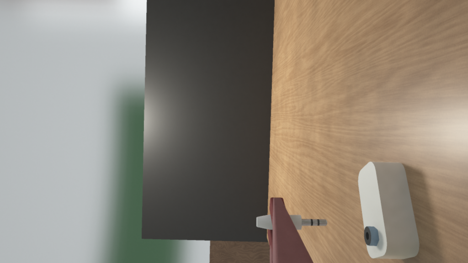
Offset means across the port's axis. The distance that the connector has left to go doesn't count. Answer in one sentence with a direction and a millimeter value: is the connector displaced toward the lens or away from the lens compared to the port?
It is displaced 4.3 mm toward the lens.
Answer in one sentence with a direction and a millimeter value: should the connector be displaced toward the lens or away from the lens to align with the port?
It should be displaced 4.3 mm away from the lens.
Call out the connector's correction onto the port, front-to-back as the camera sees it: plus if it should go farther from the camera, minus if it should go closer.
+4.3 mm
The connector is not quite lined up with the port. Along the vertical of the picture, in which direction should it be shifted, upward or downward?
Downward
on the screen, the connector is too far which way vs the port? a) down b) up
b
